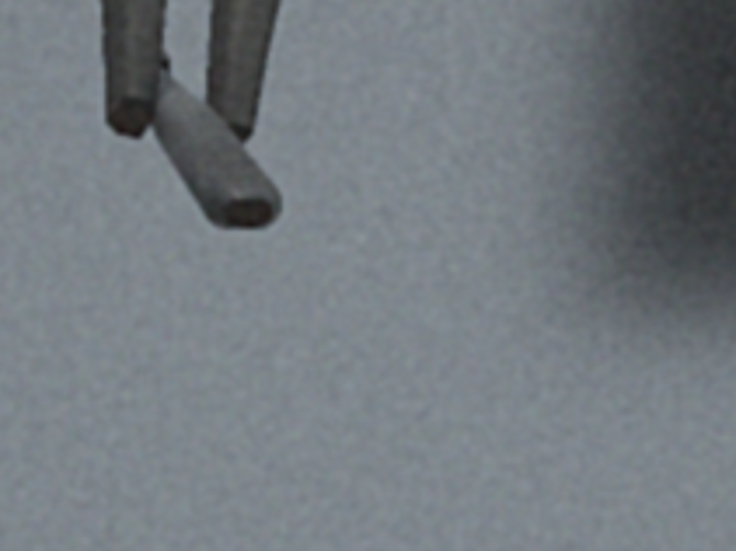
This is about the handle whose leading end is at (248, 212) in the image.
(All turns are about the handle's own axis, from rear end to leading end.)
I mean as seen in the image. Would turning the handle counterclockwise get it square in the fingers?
no
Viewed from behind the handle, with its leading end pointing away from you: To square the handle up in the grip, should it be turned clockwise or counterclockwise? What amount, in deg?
counterclockwise, 14°
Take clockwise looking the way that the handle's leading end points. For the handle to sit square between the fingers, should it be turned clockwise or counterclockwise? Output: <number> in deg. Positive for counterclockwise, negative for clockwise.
+14
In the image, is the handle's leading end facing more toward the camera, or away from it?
toward
